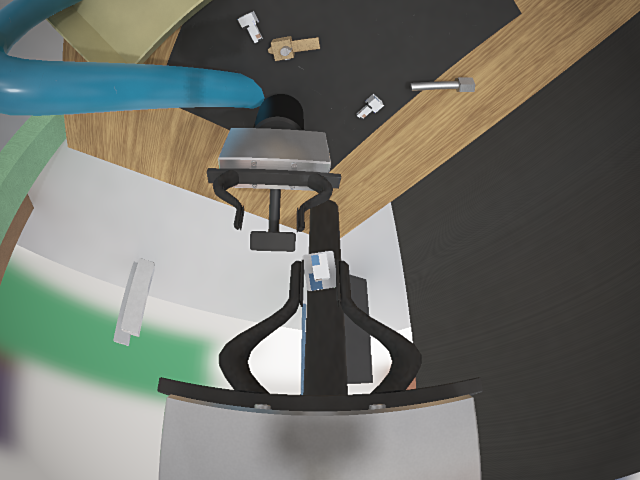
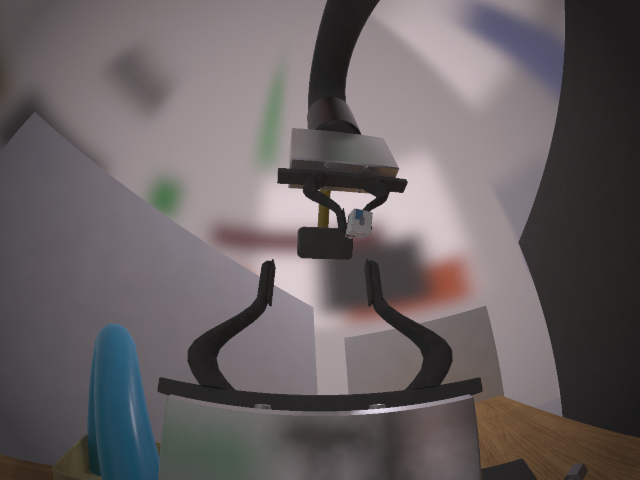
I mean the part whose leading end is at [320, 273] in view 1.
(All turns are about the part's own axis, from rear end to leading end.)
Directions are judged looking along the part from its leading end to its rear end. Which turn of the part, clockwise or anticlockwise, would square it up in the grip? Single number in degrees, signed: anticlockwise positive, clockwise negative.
8.5
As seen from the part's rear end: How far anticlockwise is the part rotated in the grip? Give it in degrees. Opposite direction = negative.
8.5
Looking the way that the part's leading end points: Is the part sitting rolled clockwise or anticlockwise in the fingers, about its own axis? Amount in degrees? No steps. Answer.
8.5° anticlockwise
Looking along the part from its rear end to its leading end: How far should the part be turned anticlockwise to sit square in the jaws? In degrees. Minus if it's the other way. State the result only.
-8.5
